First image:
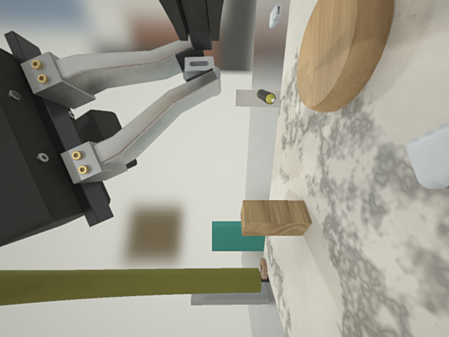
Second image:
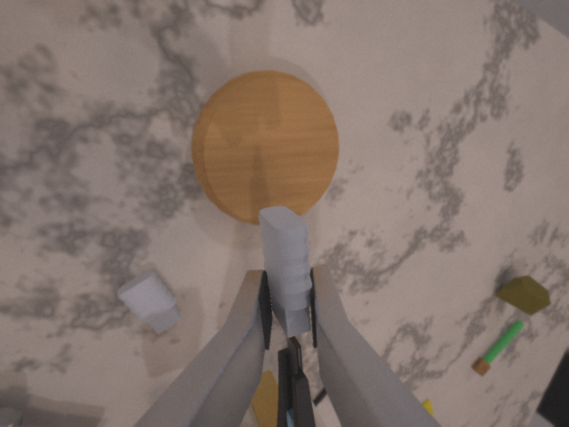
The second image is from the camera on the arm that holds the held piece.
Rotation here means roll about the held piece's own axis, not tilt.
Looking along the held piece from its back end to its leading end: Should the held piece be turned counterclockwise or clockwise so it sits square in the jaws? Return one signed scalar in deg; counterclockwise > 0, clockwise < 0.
-22

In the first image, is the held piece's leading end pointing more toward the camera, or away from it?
Toward
